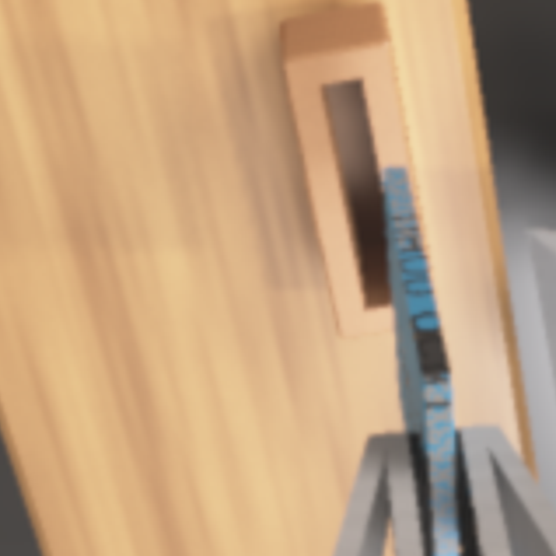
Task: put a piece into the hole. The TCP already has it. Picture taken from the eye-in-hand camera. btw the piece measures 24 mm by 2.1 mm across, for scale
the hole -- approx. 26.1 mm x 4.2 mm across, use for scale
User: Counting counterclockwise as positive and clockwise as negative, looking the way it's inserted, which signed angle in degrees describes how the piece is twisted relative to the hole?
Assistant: -6°
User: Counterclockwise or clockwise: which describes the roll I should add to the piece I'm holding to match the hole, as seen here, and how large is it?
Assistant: Counterclockwise, 6°.
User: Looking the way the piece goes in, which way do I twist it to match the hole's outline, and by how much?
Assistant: Counterclockwise, 6°
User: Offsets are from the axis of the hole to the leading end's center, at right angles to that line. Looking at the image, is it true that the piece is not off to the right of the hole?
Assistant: No
